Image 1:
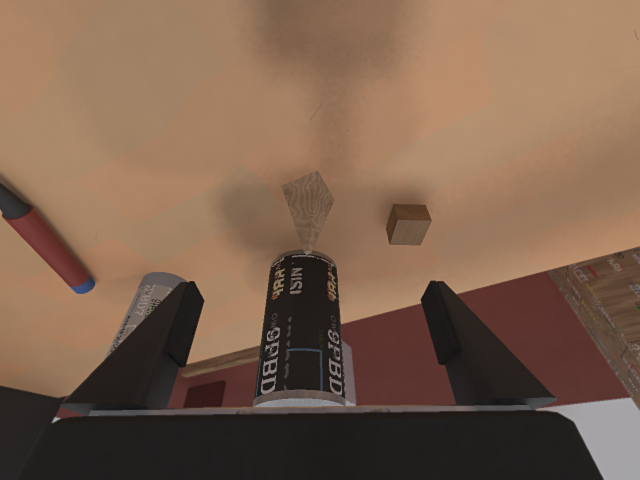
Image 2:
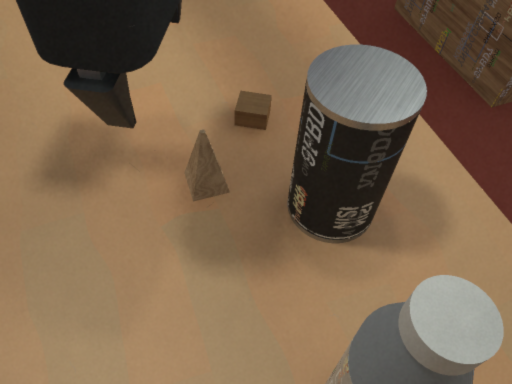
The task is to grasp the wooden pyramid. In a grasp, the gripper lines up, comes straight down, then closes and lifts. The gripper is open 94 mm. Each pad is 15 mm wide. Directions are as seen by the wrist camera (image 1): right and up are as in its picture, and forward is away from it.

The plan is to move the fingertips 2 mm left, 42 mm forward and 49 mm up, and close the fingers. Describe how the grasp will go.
The fingers miss it, and close on air.

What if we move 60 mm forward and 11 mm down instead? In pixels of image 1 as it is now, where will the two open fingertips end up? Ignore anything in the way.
(240, 292) and (390, 291)

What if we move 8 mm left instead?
(179, 290) and (405, 289)

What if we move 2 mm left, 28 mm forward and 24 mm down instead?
(218, 328) and (400, 327)

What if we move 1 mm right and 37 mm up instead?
(201, 201) and (426, 202)
